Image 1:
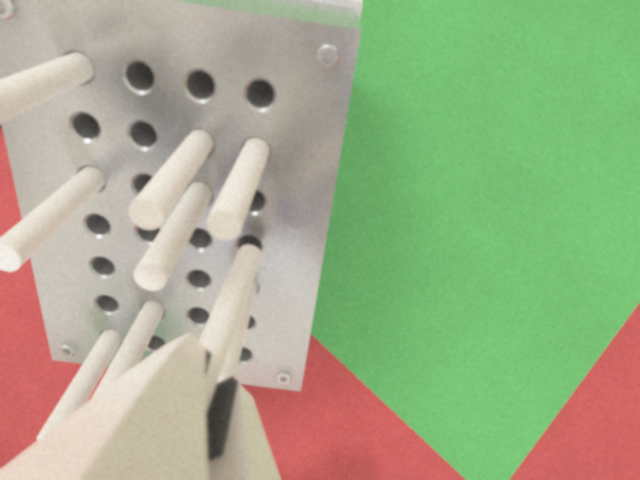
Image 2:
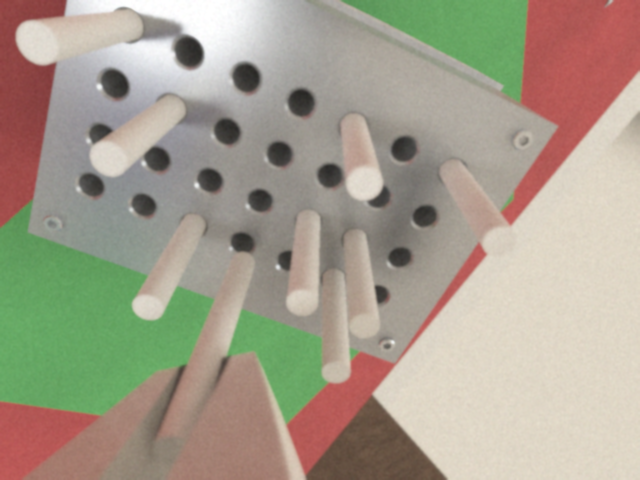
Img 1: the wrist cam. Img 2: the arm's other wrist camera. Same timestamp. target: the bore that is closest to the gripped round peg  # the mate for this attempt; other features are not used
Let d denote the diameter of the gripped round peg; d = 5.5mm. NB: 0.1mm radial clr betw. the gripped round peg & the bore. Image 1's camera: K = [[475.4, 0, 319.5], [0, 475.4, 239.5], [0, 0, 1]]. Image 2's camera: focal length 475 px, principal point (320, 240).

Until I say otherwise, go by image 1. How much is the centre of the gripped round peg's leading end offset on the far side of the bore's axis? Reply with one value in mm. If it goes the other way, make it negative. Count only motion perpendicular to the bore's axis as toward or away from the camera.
-1.8
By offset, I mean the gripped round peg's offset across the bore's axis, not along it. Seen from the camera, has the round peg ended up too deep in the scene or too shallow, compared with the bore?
Too shallow
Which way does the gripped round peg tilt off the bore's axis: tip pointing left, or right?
right
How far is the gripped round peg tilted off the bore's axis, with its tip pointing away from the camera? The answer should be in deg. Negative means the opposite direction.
-3
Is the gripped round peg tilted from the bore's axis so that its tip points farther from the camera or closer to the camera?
closer
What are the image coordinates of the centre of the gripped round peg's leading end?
(249, 254)
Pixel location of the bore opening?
(249, 246)
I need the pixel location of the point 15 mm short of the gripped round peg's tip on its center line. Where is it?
(233, 296)
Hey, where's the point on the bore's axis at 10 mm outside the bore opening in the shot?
(241, 270)
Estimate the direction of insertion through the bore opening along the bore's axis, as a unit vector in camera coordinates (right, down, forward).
[0.04, -0.51, 0.86]
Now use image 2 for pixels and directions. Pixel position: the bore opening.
(241, 244)
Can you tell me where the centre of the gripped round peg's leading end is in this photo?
(243, 262)
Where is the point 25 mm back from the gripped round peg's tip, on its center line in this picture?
(220, 324)
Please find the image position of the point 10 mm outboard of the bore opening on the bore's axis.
(234, 265)
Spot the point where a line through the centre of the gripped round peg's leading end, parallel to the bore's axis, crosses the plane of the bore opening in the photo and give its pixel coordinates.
(247, 250)
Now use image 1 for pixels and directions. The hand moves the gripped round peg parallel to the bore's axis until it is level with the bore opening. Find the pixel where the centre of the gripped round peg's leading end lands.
(253, 241)
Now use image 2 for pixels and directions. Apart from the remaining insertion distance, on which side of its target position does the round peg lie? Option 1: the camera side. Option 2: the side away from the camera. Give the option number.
2
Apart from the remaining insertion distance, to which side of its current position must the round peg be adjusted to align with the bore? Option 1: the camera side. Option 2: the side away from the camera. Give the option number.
1
